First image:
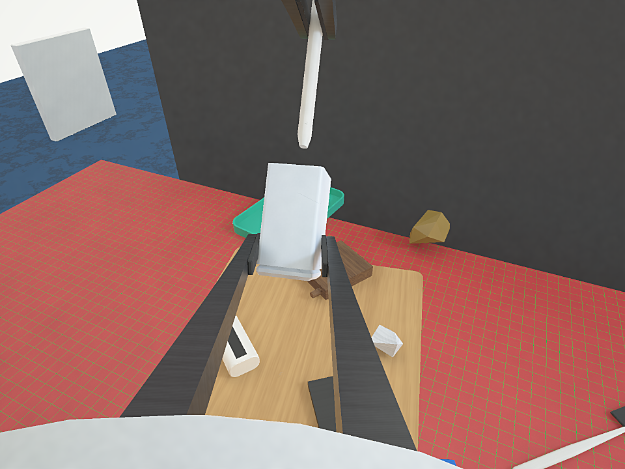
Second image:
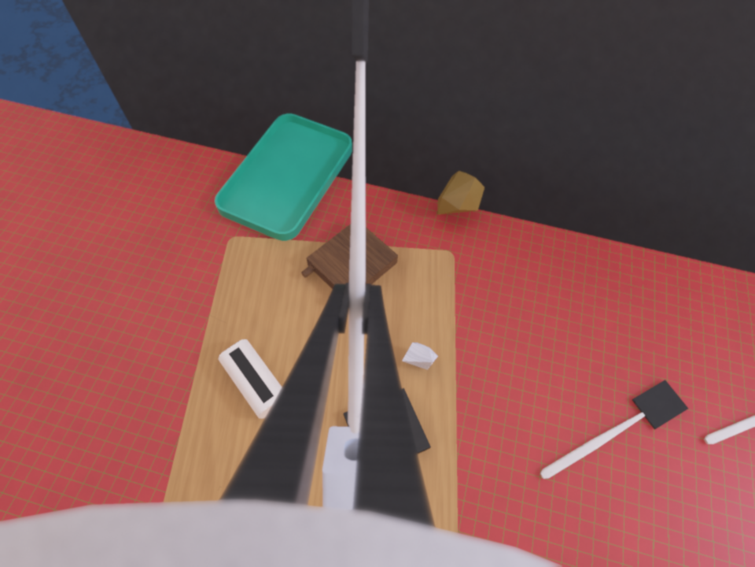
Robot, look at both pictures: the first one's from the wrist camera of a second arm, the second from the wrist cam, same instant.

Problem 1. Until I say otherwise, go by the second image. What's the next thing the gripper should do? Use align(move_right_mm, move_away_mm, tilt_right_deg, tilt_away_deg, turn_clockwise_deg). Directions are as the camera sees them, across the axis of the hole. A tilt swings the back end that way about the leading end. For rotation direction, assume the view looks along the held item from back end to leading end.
align(0.2, 1.0, 0, 0, 0)
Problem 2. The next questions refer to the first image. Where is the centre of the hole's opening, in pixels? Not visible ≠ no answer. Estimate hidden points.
(301, 171)
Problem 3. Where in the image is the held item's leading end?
(303, 146)
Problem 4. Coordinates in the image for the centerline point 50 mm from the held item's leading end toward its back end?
(317, 17)
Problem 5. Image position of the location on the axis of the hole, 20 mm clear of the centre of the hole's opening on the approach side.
(307, 119)
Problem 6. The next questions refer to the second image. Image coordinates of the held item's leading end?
(355, 428)
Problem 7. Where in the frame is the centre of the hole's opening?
(355, 449)
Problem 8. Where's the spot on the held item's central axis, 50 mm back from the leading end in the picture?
(357, 289)
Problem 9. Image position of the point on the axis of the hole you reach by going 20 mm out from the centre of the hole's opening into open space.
(356, 399)
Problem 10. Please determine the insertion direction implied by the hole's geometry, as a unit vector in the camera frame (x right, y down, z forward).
[-0.03, 0.93, 0.36]
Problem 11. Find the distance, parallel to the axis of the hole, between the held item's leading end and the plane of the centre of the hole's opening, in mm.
9 mm
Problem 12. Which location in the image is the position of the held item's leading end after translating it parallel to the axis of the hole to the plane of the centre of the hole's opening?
(354, 451)
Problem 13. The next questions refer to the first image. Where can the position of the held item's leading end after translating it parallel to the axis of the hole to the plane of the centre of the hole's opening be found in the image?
(300, 171)
